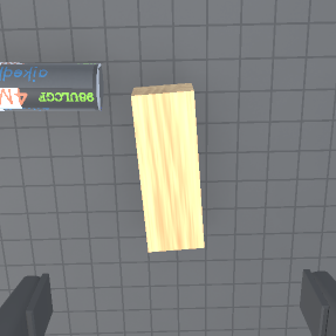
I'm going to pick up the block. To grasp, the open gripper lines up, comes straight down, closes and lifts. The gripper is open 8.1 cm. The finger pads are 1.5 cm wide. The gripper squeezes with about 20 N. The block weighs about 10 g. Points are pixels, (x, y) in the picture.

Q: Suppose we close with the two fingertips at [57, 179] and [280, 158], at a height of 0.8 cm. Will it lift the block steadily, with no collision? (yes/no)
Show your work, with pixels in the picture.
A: Way in: clear.
The fingers overlap it by 0.6 cm from their tips.
Width at the pads: 2.0 cm
Once gripped, the pads press on it head-on.
Weight: about 10 g
Center of mass: [169, 168], 0.0 cm horizontally from the middle of where it's gripped
The pads can hold that.
Answer: yes
